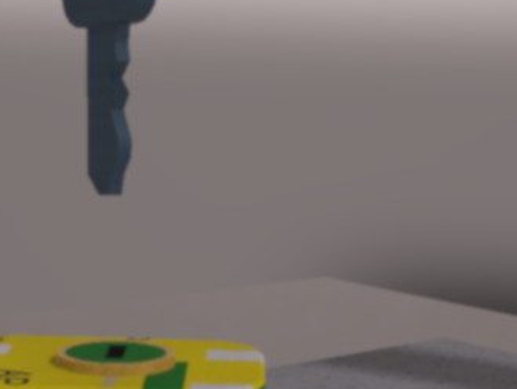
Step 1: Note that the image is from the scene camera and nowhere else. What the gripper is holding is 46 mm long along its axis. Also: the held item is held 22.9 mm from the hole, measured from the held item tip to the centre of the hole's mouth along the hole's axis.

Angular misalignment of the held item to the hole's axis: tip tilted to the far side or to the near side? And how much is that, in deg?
near side, 5°

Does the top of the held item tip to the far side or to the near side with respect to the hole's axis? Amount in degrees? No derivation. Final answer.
far side, 5°

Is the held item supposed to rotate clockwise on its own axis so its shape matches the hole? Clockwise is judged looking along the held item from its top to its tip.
yes

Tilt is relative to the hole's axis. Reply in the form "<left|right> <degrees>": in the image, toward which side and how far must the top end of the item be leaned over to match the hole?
right 2
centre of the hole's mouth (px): (115, 352)
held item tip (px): (110, 195)
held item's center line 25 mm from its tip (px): (108, 22)
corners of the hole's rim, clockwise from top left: (109, 345), (127, 345), (122, 359), (103, 358)
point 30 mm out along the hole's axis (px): (122, 145)
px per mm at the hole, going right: 6.9
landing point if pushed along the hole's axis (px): (105, 353)
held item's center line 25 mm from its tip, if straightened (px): (115, 21)
